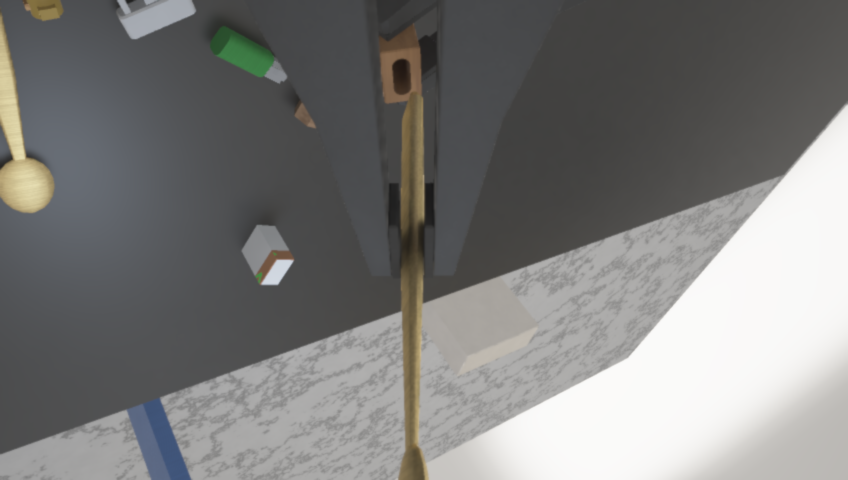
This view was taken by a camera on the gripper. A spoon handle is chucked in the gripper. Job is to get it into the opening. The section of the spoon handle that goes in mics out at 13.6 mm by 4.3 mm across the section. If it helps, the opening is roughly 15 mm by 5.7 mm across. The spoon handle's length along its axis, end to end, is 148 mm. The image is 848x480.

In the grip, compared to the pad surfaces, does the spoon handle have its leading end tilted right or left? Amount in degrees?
0 deg
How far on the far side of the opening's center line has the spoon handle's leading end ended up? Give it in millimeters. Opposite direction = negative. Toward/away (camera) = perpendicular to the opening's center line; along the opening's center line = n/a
+4.4
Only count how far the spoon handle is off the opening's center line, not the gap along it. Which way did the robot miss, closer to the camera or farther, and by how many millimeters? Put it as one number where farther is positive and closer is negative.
+4.4 mm
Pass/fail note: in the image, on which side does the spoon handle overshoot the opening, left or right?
Right
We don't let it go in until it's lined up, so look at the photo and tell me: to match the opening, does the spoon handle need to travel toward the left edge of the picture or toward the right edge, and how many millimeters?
Toward the left edge, 1.6 mm
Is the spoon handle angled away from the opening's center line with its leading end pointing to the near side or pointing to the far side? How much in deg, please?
1 deg to the far side
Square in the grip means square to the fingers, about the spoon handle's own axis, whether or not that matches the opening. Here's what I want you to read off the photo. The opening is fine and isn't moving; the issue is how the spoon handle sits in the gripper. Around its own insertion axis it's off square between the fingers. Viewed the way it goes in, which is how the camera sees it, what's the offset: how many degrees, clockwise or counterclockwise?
14 degrees clockwise
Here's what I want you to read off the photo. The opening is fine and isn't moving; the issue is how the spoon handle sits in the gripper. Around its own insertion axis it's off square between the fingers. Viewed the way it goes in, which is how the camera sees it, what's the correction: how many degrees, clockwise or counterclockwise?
14 degrees counterclockwise
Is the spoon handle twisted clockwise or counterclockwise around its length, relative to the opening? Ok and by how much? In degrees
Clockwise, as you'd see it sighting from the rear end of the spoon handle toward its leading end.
16 deg clockwise
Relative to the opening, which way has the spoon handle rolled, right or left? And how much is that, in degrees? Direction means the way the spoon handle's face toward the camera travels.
16 deg right
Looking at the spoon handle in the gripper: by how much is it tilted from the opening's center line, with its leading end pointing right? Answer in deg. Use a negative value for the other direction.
+9
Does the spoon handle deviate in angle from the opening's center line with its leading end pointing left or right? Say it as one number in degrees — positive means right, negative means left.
+9
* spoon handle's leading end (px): (412, 100)
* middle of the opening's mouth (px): (401, 77)
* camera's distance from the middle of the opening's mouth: 20.7 cm
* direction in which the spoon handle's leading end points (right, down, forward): [-0.01, -0.84, 0.54]
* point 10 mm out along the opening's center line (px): (406, 100)
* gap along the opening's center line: 6.4 mm
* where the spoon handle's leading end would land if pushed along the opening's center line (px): (409, 86)
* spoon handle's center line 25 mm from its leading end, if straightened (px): (426, 161)
